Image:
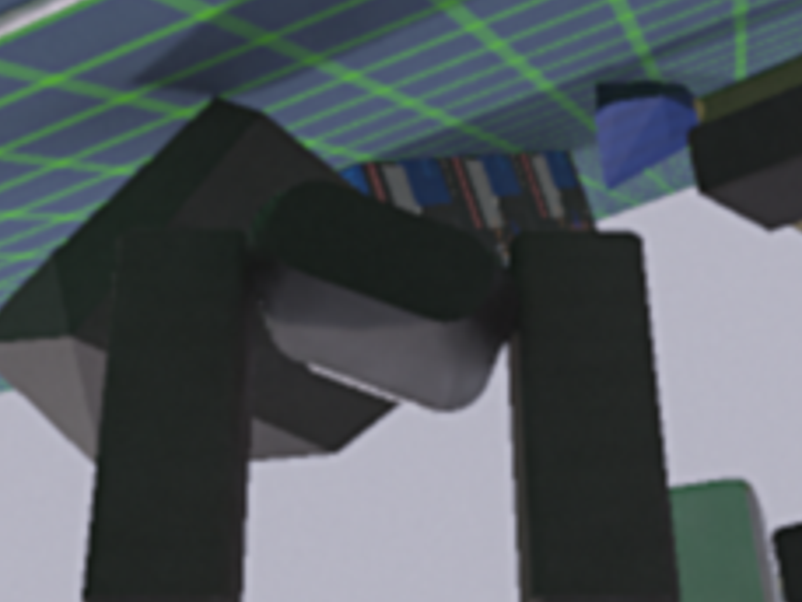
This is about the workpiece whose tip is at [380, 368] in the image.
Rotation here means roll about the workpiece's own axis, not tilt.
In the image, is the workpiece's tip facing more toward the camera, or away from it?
Away
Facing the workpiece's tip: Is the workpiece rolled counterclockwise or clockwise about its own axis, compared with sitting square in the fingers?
Counterclockwise
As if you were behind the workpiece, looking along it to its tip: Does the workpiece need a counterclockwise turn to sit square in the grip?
Yes
